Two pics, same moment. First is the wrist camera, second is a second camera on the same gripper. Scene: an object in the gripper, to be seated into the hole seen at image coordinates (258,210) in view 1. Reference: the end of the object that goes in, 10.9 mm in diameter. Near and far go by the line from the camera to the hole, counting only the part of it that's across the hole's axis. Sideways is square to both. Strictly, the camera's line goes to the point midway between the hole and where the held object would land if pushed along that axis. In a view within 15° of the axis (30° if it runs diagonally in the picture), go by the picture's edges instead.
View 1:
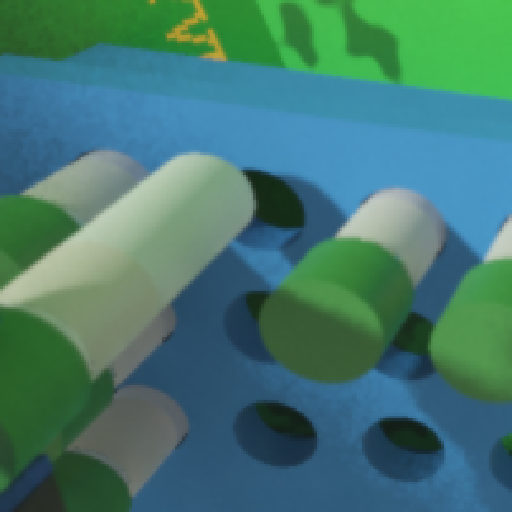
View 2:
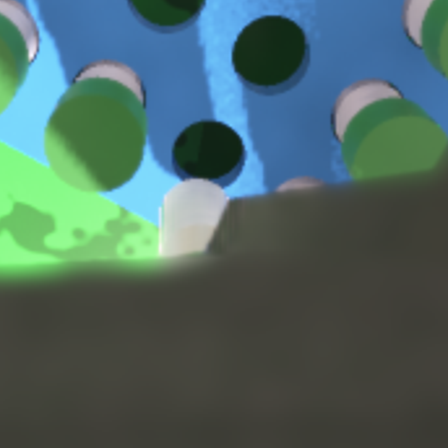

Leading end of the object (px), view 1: (211, 191)
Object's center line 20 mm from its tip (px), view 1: (107, 283)
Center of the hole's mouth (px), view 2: (208, 156)
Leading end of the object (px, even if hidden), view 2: (196, 211)
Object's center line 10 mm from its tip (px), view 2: (197, 234)
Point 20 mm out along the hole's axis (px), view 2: (212, 200)
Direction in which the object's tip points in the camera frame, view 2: [-0.02, -0.45, 0.89]
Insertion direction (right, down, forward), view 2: [-0.01, -0.48, 0.88]
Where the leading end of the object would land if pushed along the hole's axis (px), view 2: (195, 193)
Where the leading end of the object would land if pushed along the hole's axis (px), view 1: (244, 164)
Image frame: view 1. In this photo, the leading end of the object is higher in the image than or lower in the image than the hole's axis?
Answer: Higher
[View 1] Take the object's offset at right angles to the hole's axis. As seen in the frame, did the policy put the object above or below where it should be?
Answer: Above
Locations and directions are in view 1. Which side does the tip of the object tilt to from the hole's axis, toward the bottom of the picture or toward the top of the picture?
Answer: Up
